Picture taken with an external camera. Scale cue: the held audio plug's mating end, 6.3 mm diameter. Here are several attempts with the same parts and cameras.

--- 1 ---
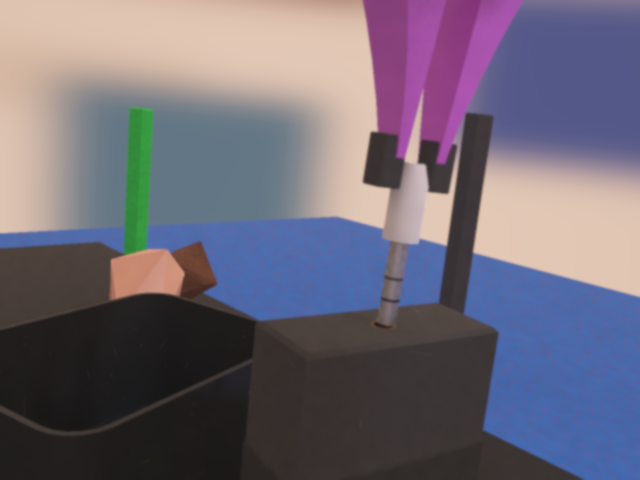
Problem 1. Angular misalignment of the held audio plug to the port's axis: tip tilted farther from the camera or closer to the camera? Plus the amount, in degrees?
closer, 2°
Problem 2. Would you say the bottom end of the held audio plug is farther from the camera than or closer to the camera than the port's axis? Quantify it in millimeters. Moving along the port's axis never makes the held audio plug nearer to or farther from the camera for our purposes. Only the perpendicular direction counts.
closer, 0.9 mm
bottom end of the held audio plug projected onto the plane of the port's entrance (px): [385, 326]
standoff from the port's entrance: 0.3 mm

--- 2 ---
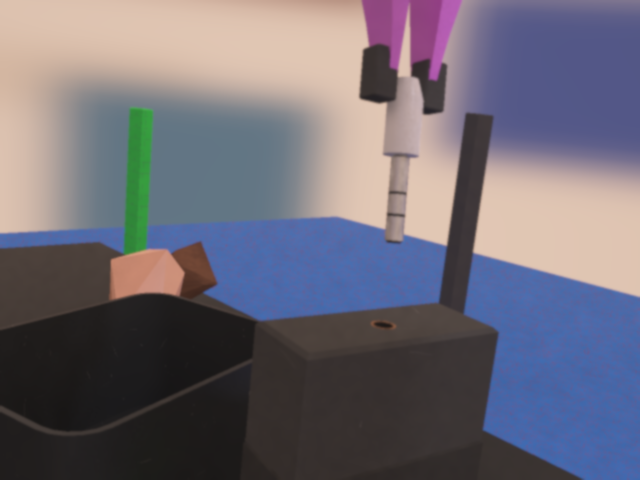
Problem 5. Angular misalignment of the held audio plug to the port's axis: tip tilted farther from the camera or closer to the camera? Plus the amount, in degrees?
closer, 11°
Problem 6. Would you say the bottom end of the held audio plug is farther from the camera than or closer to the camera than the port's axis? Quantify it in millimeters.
farther, 2.5 mm
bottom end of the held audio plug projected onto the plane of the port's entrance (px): [383, 322]
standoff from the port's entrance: 28.4 mm

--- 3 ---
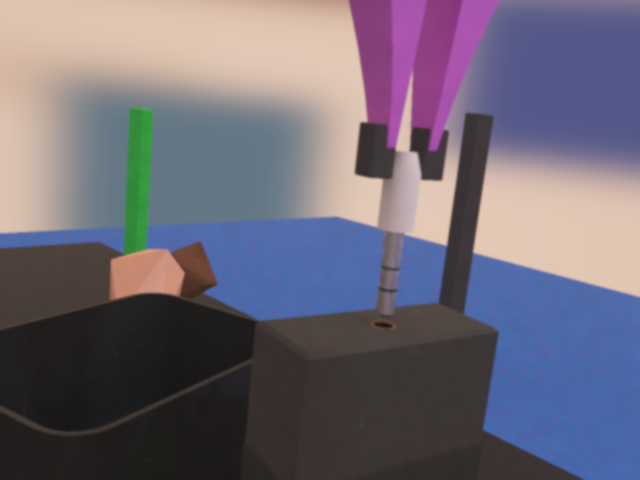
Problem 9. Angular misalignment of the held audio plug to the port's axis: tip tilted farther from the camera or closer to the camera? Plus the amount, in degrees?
0°
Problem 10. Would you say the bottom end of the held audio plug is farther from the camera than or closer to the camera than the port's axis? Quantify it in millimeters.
0.0 mm
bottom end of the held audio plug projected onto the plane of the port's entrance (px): [383, 325]
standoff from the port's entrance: 3.7 mm
